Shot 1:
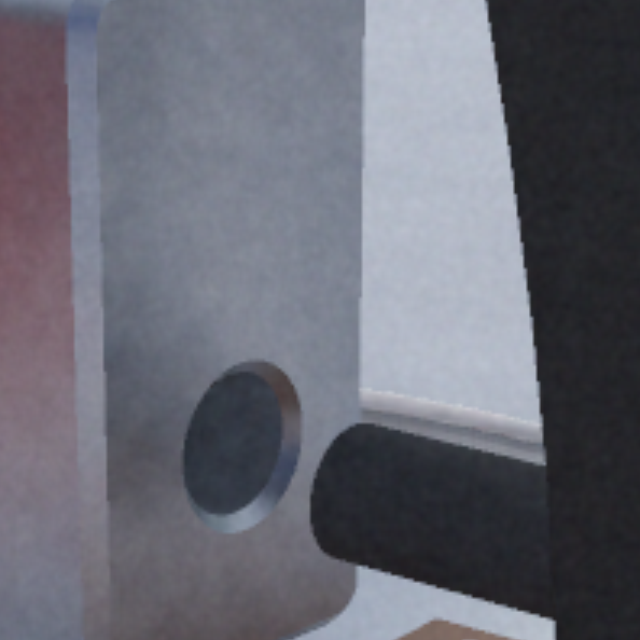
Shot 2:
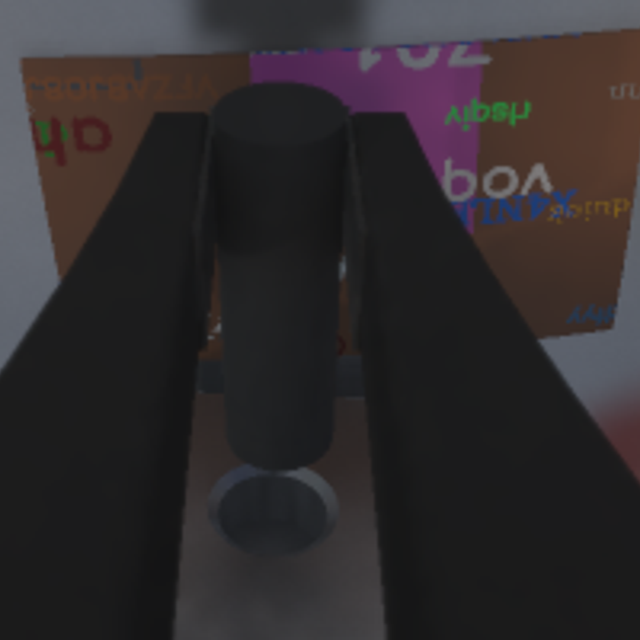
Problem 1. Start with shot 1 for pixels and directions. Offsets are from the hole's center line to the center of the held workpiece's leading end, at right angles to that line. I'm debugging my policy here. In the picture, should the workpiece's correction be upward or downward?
Upward
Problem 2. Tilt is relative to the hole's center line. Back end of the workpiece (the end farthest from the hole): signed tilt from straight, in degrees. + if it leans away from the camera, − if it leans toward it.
2°
